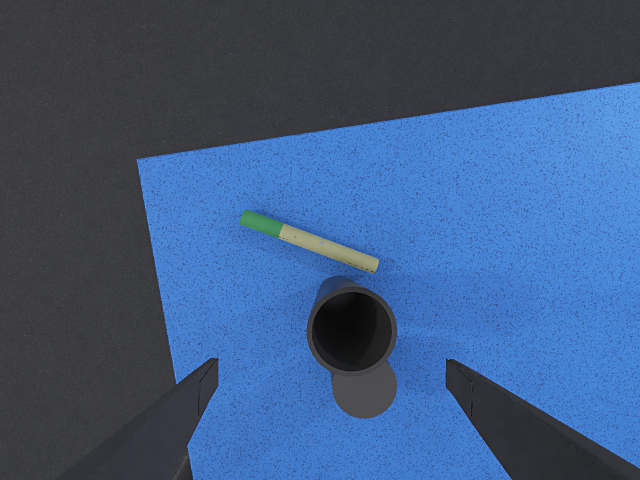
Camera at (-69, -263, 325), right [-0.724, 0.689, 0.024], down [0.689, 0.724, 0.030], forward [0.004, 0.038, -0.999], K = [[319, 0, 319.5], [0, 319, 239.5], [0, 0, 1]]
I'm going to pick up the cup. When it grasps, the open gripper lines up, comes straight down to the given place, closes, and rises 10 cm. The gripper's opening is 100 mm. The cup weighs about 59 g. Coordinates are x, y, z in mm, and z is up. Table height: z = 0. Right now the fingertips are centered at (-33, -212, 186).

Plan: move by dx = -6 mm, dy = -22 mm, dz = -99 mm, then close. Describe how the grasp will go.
A finger hits the cup on the way in.

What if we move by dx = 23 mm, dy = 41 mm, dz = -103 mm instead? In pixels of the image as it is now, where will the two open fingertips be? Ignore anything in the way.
(274, 370) and (404, 370)

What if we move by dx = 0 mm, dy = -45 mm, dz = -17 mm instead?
(163, 290) and (369, 292)
